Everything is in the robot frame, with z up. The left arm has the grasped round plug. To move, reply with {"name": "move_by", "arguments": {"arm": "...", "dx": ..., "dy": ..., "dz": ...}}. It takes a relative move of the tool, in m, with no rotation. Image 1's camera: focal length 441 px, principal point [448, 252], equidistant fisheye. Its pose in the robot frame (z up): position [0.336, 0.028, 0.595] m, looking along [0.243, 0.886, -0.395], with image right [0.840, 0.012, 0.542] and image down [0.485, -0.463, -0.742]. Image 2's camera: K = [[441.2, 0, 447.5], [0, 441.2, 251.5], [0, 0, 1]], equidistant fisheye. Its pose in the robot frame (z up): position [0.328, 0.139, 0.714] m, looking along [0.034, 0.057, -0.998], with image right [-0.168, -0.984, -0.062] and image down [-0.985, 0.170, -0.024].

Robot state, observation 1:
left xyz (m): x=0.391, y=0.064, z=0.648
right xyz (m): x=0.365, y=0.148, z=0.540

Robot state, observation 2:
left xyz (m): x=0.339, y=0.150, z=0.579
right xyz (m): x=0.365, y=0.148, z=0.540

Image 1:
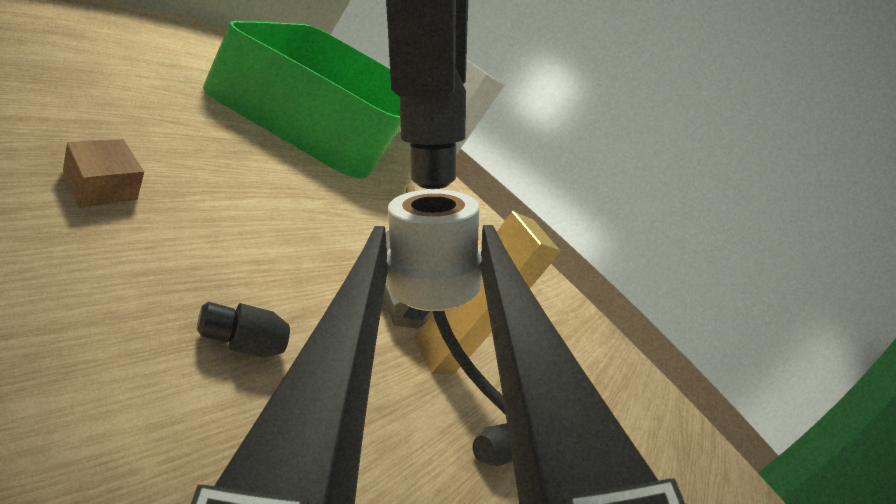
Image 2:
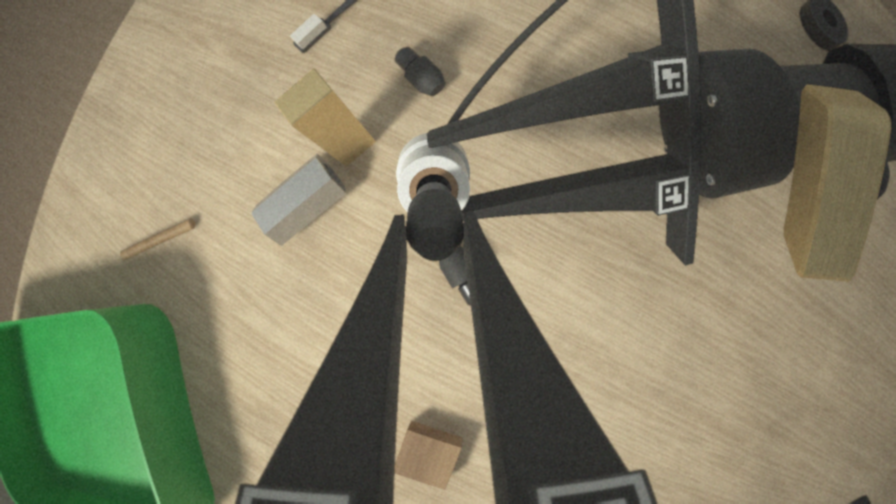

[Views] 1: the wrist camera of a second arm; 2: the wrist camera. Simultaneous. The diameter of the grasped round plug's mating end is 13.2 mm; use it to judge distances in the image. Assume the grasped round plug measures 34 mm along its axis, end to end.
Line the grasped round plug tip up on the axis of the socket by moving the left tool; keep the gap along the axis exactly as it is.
{"name": "move_by", "arguments": {"arm": "left", "dx": 0.000, "dy": 0.000, "dz": 0.000}}

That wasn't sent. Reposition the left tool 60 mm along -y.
{"name": "move_by", "arguments": {"arm": "left", "dx": 0.000, "dy": -0.060, "dz": 0.000}}
